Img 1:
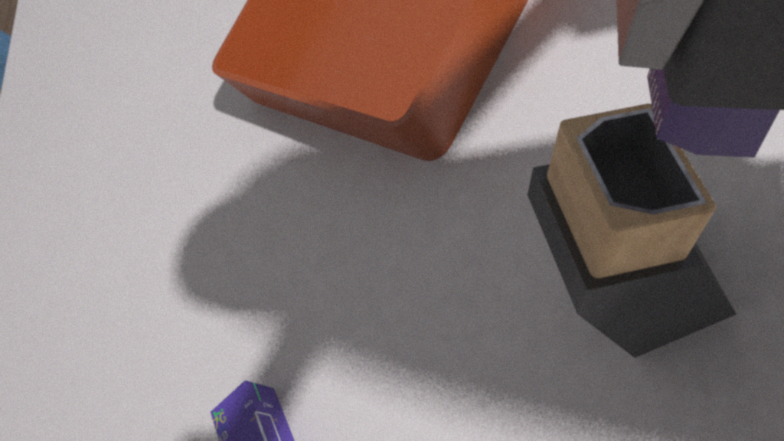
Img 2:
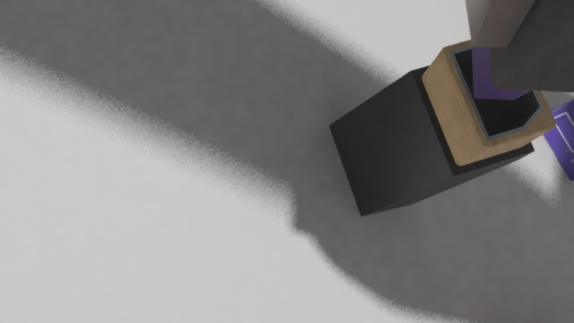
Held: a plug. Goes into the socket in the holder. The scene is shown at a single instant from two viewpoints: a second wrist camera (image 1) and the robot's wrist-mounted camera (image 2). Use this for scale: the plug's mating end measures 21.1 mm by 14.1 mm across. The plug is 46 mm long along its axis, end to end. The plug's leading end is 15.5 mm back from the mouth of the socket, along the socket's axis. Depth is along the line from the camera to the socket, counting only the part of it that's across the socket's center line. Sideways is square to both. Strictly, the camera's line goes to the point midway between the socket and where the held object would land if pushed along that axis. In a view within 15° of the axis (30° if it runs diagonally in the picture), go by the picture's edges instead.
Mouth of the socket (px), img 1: (634, 161)
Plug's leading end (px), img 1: (695, 109)
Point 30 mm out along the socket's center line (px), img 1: (687, 33)
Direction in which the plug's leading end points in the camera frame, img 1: [0.05, 0.61, 0.79]
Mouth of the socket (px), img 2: (499, 86)
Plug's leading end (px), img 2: (503, 52)
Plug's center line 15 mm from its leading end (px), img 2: (542, 20)
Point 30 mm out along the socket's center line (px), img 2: (569, 23)
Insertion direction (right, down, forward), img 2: [-0.06, 0.25, 0.97]
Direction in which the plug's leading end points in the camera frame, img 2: [-0.08, 0.19, 0.98]
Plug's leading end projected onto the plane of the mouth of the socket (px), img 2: (475, 81)
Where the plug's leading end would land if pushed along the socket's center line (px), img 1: (667, 168)
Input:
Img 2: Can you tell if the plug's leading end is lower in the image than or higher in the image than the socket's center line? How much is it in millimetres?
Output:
Higher, 5 mm
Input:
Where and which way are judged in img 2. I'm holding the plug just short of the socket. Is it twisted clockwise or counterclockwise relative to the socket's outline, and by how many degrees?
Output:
Clockwise, 19.1 degrees.
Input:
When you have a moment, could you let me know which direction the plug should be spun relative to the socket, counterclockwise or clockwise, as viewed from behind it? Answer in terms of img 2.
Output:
Counterclockwise
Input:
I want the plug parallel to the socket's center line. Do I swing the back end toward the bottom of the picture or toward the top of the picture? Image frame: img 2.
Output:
Up
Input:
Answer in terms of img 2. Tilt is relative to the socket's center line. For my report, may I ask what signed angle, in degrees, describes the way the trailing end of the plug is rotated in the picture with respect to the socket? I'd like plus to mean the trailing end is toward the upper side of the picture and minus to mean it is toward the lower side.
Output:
-3.4°
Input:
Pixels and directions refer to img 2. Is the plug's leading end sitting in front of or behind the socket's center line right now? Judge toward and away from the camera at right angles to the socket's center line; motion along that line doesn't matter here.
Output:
In front
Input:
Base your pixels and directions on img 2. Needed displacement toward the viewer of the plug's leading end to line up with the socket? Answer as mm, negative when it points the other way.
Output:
-3
